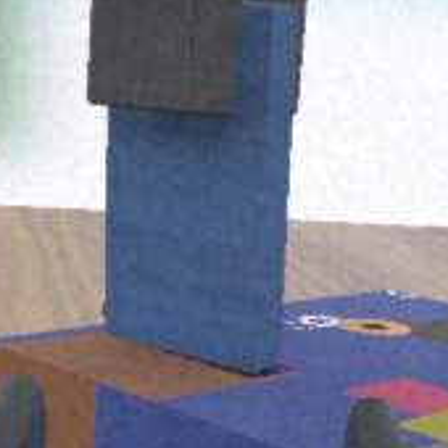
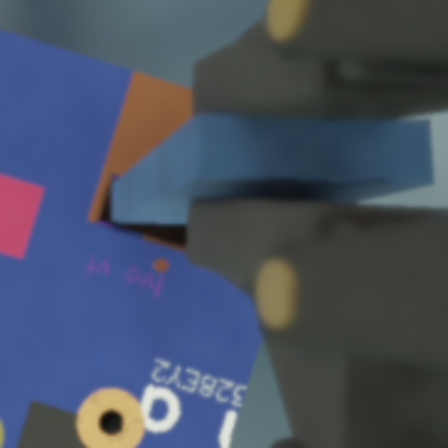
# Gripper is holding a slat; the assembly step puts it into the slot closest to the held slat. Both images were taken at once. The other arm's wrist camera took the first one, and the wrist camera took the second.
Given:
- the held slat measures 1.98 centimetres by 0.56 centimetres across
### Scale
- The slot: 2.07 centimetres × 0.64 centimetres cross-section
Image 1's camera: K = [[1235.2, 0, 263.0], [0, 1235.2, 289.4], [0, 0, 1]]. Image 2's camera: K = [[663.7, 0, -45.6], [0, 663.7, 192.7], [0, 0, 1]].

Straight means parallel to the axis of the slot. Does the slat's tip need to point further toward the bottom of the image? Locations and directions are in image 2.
No
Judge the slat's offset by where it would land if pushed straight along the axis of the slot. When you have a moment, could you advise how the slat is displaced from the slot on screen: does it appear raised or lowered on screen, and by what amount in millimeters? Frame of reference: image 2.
Raised, 2 mm
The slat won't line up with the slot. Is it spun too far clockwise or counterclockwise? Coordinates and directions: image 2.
It's spun 15° too far counterclockwise.
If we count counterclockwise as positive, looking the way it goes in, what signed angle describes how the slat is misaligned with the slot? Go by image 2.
15°
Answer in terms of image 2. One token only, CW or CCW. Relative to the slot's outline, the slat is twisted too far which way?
CCW
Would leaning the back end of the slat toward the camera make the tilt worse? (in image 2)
Yes
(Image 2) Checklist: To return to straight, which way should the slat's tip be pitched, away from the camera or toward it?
The tip should be pitched 4° toward the camera.
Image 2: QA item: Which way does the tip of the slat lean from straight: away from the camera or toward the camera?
The tip leans 4° away from the camera.
